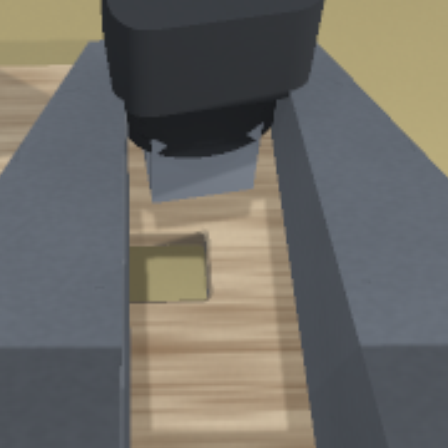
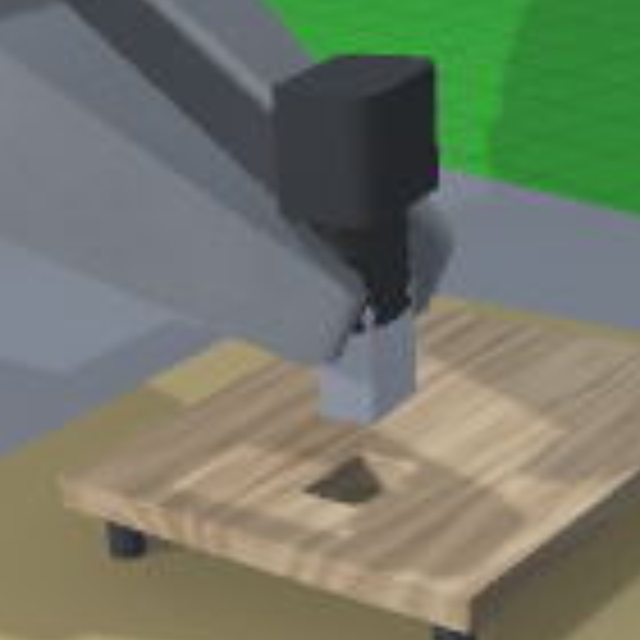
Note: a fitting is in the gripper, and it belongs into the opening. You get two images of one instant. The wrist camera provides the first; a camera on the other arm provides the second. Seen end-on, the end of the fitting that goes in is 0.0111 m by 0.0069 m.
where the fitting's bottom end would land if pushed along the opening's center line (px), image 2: [374, 504]
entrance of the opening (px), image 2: [359, 478]
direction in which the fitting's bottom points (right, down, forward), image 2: [0.10, 0.91, 0.39]
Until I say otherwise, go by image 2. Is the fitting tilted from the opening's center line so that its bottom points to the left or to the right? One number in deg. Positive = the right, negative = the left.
0
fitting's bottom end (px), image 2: [369, 405]
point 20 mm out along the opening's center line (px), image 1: [152, 189]
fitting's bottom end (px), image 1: [197, 169]
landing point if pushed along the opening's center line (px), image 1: [194, 219]
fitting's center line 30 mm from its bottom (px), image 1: [206, 18]
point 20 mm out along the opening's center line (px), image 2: [351, 327]
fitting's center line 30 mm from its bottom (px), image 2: [357, 158]
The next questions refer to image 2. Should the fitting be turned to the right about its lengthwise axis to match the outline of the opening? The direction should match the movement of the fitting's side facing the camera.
no
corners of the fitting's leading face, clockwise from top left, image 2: [323, 417], [365, 384], [414, 392], [373, 426]
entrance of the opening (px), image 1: [153, 265]
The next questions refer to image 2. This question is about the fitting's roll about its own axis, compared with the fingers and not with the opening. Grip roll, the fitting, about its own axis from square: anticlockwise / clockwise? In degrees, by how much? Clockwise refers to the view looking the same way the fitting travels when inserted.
anticlockwise, 8°
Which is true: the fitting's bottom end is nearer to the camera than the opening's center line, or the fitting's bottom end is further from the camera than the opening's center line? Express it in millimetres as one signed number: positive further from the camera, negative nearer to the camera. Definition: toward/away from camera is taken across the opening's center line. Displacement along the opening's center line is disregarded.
-7.4
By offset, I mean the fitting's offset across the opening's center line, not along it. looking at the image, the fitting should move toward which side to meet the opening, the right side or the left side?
the left side
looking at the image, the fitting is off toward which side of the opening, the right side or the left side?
the right side
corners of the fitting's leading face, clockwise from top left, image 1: [145, 150], [238, 137], [250, 189], [154, 203]
